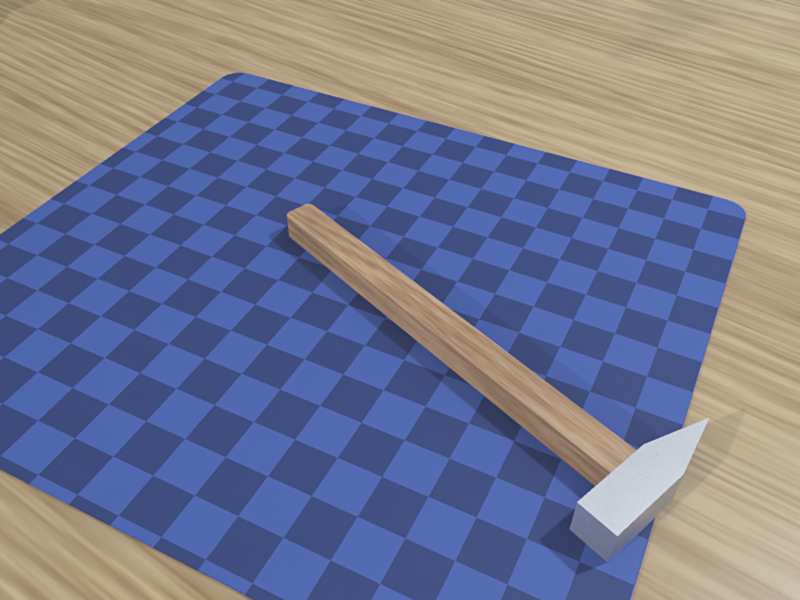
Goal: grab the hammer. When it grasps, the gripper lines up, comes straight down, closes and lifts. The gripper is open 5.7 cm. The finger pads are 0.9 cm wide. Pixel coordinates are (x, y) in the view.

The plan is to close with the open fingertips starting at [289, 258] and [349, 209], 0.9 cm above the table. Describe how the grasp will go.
It swings in the fingers, since they grip too far from its center of mass.
